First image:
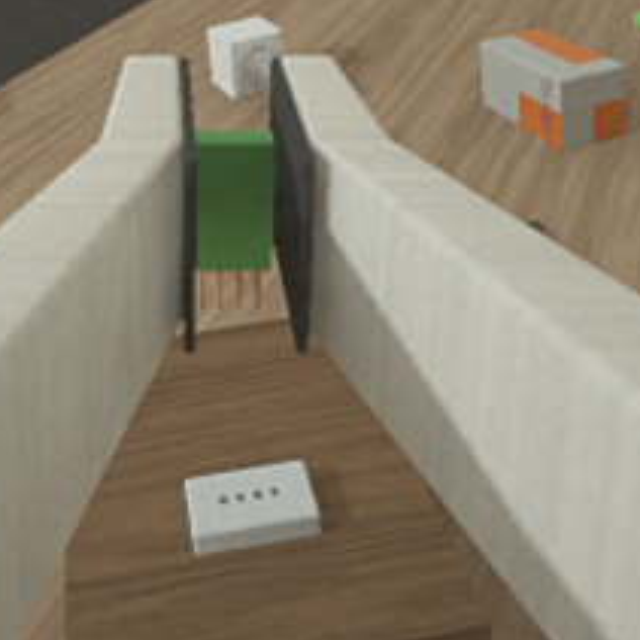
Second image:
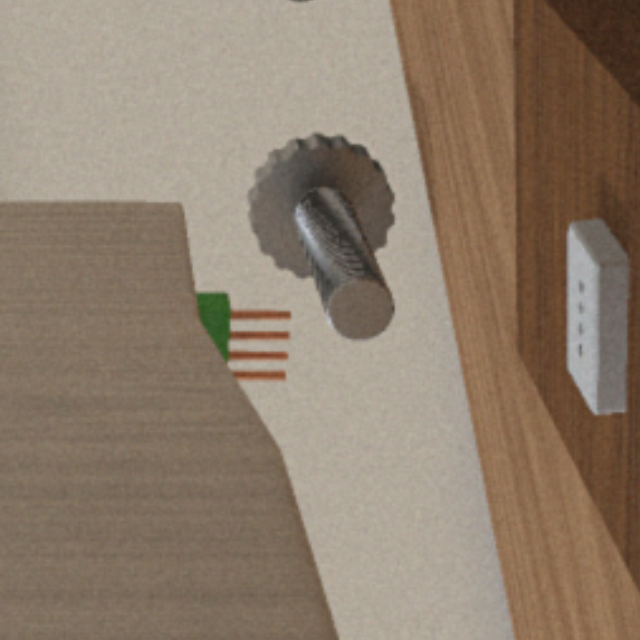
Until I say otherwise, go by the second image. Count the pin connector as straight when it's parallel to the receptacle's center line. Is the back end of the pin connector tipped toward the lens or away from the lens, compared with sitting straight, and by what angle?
Toward the lens, 3°

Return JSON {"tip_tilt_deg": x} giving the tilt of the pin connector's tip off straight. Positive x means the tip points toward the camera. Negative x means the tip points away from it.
{"tip_tilt_deg": -3}

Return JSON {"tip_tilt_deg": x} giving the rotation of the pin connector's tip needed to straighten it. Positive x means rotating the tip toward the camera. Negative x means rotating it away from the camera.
{"tip_tilt_deg": 3}

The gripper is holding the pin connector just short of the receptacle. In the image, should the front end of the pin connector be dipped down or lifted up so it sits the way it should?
up

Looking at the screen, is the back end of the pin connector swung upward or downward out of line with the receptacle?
upward

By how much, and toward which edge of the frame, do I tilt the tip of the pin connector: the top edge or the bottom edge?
6° toward the top edge
